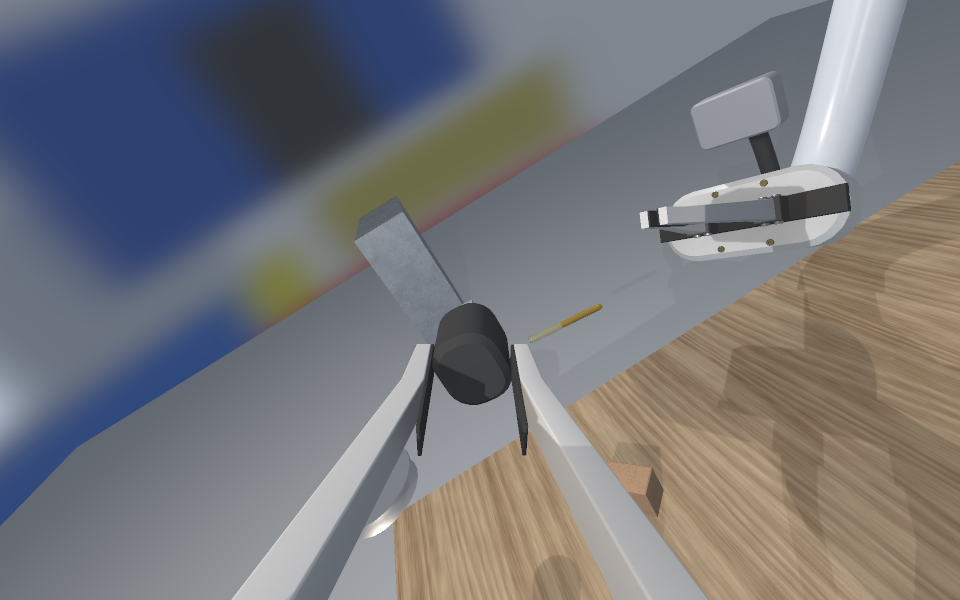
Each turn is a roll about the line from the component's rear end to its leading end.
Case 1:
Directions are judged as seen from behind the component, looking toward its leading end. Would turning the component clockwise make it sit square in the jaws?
Yes
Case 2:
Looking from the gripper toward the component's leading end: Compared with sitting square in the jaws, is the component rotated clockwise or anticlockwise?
Anticlockwise
